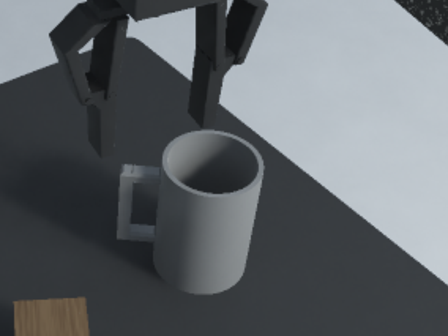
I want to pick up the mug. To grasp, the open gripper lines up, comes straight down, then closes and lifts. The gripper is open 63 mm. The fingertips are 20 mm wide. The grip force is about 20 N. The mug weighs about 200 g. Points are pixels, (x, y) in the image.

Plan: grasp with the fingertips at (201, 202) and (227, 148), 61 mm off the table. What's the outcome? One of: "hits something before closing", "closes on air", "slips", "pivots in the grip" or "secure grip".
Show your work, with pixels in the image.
Way in: clear.
The fingers overlap it by 35 mm from their tips.
Width at the pads: 5 mm
Once gripped, the pads press on it about 5° from head-on.
Weight: about 200 g
Center of mass: (195, 218), 34 mm horizontally from the middle of where it's gripped
The pads can hold that.
Answer: secure grip
